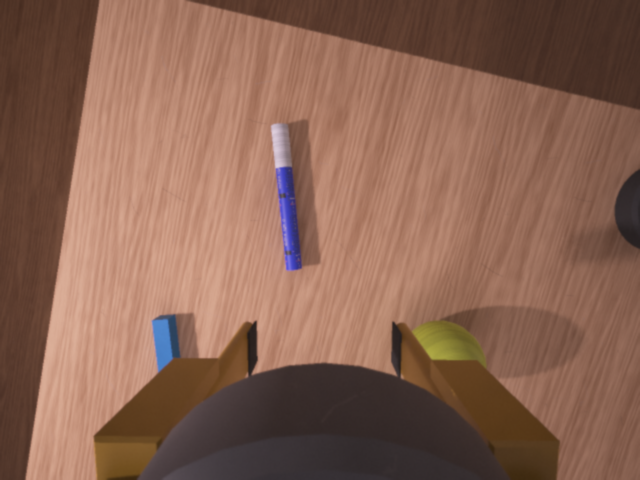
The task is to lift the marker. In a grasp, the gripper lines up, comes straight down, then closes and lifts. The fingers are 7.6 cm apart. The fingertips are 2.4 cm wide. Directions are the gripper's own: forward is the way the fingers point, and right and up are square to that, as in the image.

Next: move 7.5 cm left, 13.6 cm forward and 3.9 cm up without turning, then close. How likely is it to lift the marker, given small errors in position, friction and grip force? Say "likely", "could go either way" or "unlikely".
unlikely
